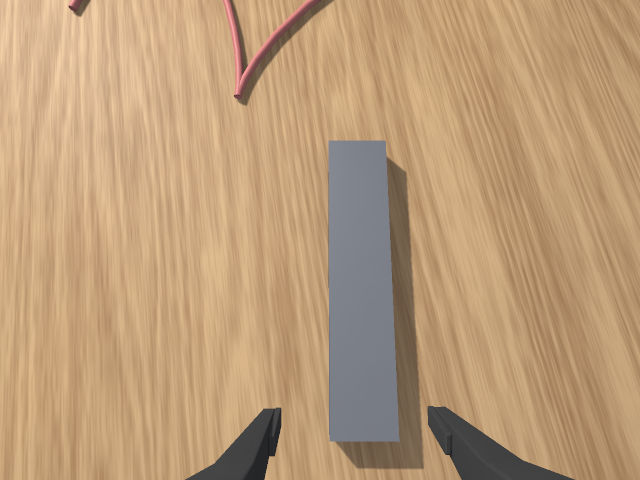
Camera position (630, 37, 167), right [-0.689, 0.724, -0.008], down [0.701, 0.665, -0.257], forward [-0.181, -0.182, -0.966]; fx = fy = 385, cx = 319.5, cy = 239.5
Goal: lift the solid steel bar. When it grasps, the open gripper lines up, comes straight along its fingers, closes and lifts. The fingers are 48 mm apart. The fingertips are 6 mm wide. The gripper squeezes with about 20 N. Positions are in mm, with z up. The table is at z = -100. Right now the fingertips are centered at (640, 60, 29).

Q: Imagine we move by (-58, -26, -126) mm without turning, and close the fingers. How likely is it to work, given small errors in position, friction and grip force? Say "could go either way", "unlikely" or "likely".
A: unlikely
